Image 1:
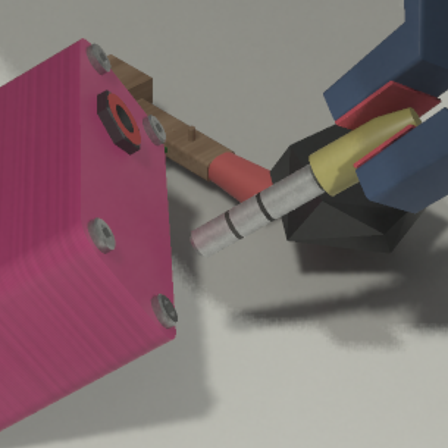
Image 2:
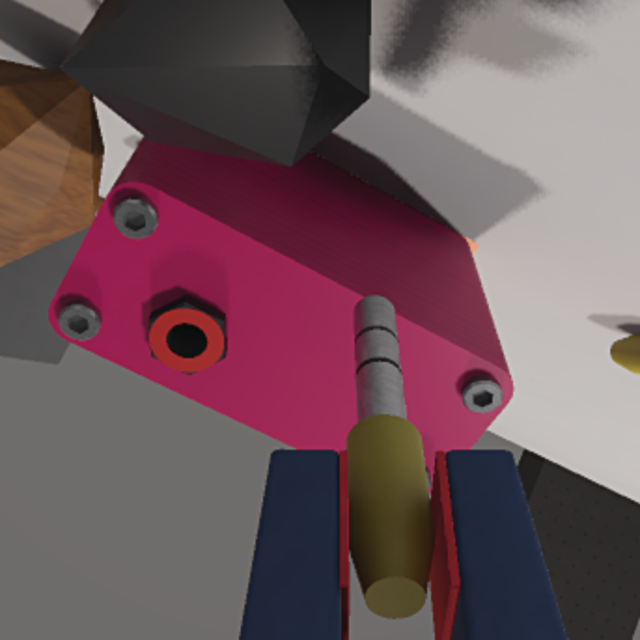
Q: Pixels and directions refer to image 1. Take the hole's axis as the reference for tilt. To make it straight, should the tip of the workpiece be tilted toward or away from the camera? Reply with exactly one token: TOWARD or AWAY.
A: TOWARD
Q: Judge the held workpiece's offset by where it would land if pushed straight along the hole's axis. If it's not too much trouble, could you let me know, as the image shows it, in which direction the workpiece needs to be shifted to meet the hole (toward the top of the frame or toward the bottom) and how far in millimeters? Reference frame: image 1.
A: Toward the top of the frame, 29.9 mm
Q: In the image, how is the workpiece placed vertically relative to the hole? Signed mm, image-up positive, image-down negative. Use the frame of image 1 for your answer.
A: -29.9 mm
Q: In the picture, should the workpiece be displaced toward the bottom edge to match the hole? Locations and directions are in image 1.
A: No
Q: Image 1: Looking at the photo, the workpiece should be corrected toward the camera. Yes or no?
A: No
